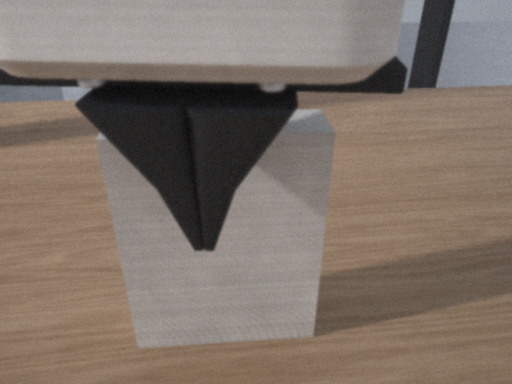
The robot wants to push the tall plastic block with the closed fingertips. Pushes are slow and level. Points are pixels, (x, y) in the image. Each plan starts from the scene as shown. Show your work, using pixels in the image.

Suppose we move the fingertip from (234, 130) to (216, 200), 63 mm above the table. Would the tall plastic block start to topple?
Center of mass: (222, 237)
The push is 63 mm up, and the edge of the base is 11 mm past the center of mass.
Tipping takes table friction over about 0.2, and most tables have more.
Answer: Yes.

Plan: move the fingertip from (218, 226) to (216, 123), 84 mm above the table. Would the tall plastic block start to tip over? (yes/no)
Center of mass: (222, 237)
The push is 84 mm up, and the edge of the base is 10 mm past the center of mass.
Tipping takes table friction over about 0.1, and most tables have more.
Answer: yes
